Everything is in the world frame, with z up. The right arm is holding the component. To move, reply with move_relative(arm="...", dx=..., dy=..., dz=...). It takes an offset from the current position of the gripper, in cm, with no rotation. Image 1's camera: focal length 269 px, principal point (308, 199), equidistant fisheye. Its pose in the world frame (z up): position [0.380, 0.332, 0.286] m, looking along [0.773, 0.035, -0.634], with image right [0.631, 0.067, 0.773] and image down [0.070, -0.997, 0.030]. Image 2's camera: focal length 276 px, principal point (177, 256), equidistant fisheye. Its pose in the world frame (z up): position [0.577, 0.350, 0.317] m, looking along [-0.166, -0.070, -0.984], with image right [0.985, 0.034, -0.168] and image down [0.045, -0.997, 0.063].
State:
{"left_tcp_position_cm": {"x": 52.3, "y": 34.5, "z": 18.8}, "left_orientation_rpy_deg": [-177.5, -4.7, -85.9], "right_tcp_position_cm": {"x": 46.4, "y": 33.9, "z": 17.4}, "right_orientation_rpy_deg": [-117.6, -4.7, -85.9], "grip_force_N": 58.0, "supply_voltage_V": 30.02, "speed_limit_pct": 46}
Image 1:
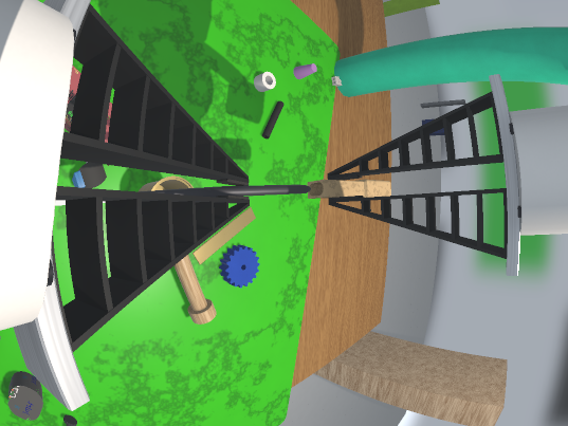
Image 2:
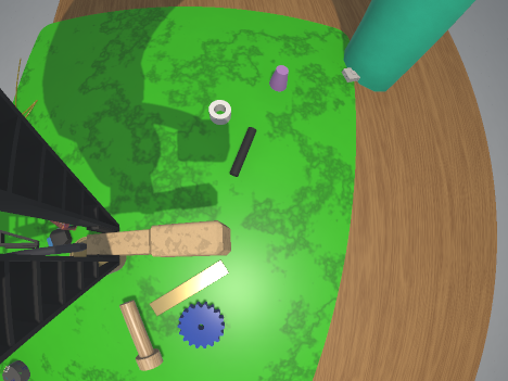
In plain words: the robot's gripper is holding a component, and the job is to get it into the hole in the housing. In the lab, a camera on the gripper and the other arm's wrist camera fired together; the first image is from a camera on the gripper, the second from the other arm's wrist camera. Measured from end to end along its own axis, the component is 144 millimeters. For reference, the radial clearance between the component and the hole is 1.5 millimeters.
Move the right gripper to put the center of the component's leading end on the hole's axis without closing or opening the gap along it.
move_relative(arm="right", dx=0.0, dy=0.0, dz=-0.2)

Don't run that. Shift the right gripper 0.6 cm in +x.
move_relative(arm="right", dx=0.6, dy=0.0, dz=0.0)

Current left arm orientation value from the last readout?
[-177.5, -4.7, -85.9]
